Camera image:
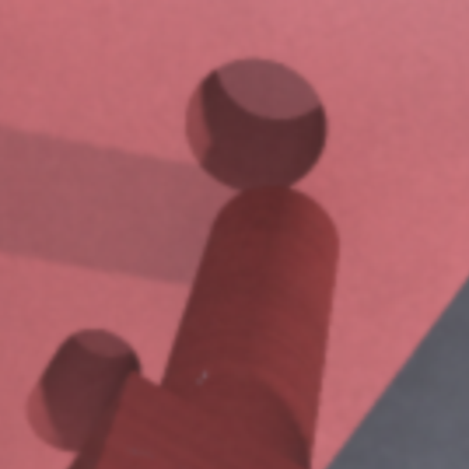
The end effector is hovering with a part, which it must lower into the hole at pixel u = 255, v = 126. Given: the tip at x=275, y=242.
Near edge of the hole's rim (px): x=273, y=60
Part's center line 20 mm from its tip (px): x=254, y=332
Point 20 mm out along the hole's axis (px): x=231, y=204
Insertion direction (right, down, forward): [-0.02, -0.29, 0.96]
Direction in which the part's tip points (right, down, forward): [-0.02, -0.29, 0.96]
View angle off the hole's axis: 20°
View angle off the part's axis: 24°
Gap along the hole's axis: 0.1 mm
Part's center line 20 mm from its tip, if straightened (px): x=254, y=332
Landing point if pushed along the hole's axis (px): x=275, y=241
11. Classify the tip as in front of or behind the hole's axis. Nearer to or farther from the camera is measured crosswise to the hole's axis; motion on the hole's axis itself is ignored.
Behind
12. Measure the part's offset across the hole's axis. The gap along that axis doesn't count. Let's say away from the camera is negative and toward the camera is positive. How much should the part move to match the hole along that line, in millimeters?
+11.3 mm
